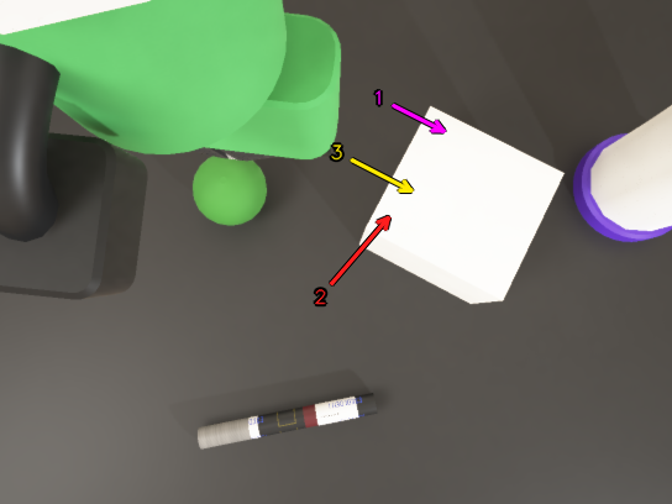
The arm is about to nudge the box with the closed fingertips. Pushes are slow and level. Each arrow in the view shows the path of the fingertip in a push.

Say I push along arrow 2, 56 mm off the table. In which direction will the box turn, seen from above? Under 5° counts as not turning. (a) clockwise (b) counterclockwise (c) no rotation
a
